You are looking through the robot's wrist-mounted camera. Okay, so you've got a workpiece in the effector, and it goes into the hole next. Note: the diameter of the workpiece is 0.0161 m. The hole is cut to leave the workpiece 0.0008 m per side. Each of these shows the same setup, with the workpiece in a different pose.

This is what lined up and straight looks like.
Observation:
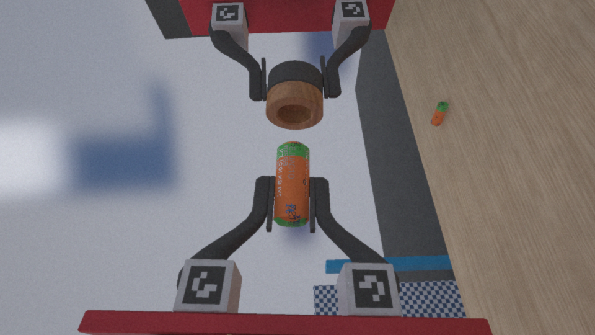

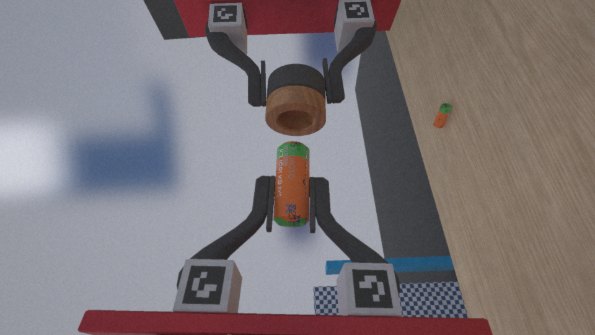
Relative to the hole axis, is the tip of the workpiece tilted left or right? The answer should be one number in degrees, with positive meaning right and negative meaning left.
0
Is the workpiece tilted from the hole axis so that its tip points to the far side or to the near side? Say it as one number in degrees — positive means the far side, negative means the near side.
0
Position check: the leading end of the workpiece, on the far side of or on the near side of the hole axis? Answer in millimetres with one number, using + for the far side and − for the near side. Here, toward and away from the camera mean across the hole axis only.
5.1
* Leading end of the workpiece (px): (293, 146)
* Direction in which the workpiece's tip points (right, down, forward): [0.02, -0.93, 0.38]
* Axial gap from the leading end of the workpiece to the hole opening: 11.4 mm

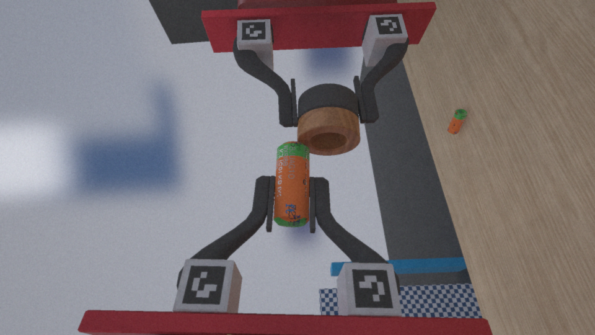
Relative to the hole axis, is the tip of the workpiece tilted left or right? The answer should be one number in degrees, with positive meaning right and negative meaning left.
0
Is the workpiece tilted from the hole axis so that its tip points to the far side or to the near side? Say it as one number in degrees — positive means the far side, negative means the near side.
0
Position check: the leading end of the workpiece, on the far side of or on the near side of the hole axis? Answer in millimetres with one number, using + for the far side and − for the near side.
4.2
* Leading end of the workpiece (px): (293, 146)
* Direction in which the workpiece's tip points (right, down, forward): [0.02, -0.93, 0.38]
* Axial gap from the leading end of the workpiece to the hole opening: 0.1 mm

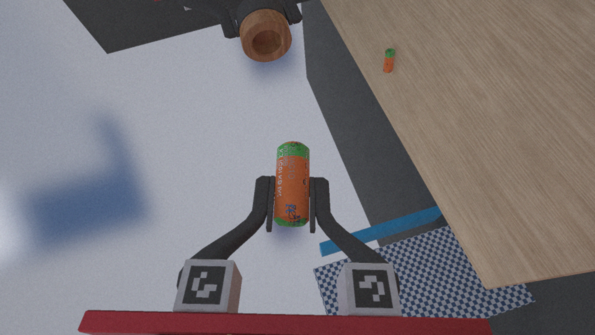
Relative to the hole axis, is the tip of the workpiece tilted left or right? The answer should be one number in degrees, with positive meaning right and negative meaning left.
15
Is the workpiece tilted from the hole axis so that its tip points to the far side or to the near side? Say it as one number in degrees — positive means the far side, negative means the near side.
2
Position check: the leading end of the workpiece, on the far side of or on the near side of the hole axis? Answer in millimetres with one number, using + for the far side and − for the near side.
-2.1
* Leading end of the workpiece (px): (293, 146)
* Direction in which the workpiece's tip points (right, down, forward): [0.02, -0.93, 0.38]
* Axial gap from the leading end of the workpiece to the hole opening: 70.9 mm

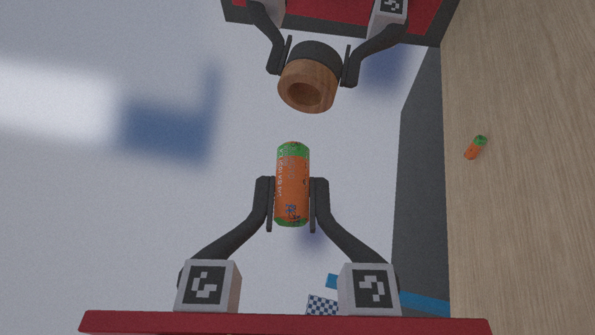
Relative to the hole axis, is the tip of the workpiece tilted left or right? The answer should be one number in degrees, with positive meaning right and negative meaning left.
-15
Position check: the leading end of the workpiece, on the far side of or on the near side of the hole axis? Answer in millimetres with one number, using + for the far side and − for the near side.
5.5
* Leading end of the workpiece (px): (293, 146)
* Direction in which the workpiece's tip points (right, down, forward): [0.02, -0.93, 0.38]
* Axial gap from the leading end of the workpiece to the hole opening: 26.9 mm

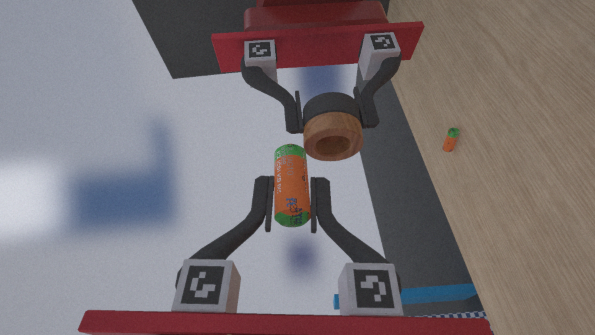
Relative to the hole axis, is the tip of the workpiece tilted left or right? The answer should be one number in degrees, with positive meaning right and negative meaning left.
-2
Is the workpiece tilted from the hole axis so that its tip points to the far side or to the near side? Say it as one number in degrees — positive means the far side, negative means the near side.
6
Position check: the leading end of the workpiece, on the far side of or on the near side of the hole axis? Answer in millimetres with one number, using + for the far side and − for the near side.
0.0
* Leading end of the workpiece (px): (290, 151)
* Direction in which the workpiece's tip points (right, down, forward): [-0.05, -0.82, 0.57]
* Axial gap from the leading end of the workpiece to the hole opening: 1.5 mm

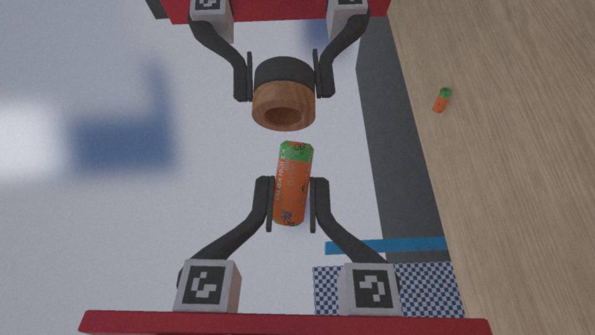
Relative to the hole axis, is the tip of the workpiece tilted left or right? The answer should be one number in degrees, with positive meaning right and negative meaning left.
7
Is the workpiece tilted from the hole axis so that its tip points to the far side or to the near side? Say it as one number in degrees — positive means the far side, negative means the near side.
-21
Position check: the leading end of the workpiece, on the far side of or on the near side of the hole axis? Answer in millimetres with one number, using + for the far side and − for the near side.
2.7
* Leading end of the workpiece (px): (297, 142)
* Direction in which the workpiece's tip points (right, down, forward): [0.14, -0.99, -0.05]
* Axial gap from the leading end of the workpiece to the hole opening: 11.2 mm

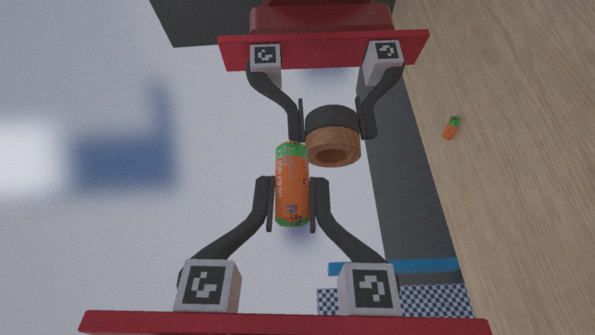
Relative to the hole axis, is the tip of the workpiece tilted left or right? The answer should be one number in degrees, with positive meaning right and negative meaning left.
-2
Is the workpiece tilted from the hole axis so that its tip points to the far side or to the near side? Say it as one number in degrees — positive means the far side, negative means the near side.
-1
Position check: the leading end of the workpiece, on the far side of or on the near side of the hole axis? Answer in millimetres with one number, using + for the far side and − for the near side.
-13.2
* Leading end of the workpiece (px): (291, 146)
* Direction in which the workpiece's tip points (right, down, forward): [-0.02, -0.93, 0.37]
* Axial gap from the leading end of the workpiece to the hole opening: 0.4 mm
